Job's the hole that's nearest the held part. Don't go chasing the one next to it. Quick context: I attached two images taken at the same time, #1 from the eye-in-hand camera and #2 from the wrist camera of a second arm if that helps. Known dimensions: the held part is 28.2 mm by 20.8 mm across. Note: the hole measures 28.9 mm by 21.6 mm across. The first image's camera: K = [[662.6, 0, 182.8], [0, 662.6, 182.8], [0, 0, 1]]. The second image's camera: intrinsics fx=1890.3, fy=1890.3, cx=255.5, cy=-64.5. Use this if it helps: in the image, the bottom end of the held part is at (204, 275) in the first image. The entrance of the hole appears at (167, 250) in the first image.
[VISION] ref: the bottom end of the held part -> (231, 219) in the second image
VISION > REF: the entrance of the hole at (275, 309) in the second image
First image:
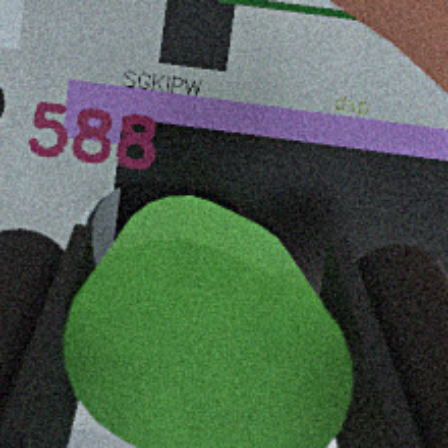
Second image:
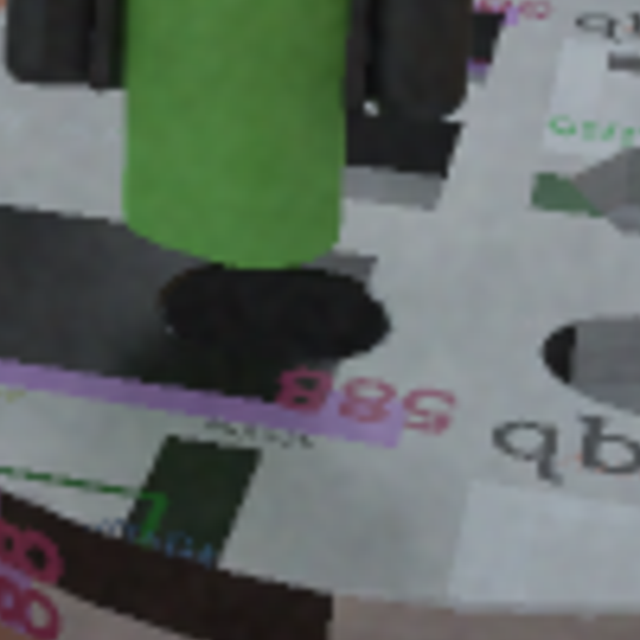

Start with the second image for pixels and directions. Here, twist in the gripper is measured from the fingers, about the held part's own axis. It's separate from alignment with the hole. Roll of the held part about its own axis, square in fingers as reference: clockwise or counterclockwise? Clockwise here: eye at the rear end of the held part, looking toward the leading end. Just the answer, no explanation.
clockwise
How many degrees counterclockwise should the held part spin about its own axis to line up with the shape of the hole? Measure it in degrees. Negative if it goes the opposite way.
19
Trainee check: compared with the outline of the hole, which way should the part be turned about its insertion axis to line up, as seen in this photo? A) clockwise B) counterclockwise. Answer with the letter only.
B
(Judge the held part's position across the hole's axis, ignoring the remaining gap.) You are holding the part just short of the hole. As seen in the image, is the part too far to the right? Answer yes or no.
No
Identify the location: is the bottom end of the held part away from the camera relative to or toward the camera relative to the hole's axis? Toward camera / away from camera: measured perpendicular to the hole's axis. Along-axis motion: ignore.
away
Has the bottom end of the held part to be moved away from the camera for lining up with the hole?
no
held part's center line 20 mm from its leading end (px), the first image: (206, 315)
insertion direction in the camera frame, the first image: [0.03, -0.09, 1.00]
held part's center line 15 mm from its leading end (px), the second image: (234, 109)
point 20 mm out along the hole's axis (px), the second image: (281, 164)
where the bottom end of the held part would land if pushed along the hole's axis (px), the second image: (228, 298)
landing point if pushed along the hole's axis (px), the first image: (204, 260)
